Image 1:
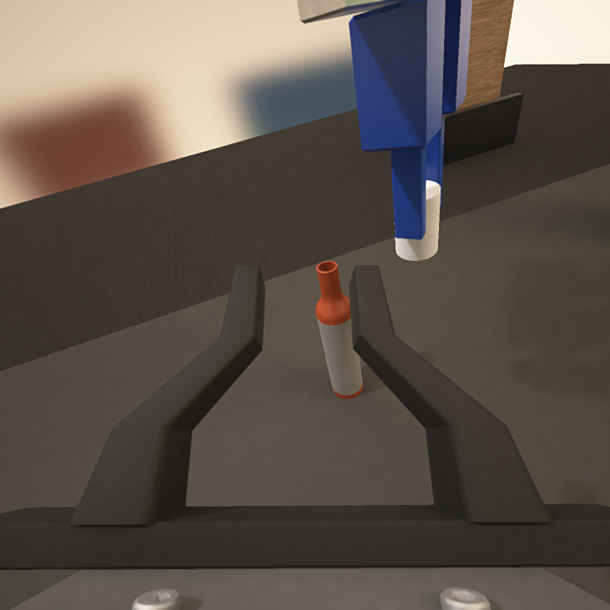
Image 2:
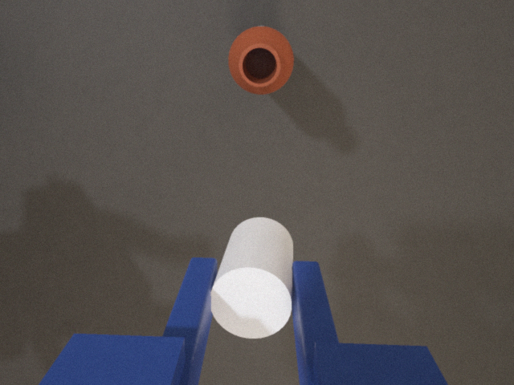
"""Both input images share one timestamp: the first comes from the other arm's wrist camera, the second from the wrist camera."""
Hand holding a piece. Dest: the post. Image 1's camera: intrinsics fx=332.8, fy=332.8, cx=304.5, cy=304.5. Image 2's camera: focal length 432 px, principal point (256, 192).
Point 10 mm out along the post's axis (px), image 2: (258, 68)
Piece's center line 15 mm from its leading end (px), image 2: (255, 276)
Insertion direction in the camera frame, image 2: [0.02, -0.33, 0.94]
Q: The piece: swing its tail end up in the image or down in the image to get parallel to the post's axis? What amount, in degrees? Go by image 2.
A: 0 degrees
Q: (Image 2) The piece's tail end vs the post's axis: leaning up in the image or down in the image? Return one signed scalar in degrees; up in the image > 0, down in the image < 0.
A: 0
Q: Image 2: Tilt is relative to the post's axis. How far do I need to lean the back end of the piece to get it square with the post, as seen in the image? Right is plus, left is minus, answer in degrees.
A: 4°
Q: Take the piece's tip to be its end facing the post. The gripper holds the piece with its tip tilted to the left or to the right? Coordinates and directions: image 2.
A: The tip is tilted to the right.
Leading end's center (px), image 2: (261, 246)
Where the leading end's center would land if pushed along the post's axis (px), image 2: (261, 223)
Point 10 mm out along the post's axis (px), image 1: (323, 249)
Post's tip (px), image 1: (326, 266)
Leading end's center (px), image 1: (416, 249)
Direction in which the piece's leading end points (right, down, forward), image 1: [0.22, 0.72, 0.66]
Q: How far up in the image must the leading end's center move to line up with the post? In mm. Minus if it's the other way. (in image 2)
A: 43.6
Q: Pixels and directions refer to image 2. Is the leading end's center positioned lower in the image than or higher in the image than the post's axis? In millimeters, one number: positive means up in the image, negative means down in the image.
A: -43.6
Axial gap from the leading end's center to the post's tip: 14.5 mm
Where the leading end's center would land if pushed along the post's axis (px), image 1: (415, 277)
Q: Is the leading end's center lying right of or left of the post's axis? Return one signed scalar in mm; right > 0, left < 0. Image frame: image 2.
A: 0.7
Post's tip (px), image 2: (259, 66)
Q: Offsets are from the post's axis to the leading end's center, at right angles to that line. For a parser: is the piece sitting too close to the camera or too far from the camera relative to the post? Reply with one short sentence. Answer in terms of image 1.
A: It is too close to the camera.
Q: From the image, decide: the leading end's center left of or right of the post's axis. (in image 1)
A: Right
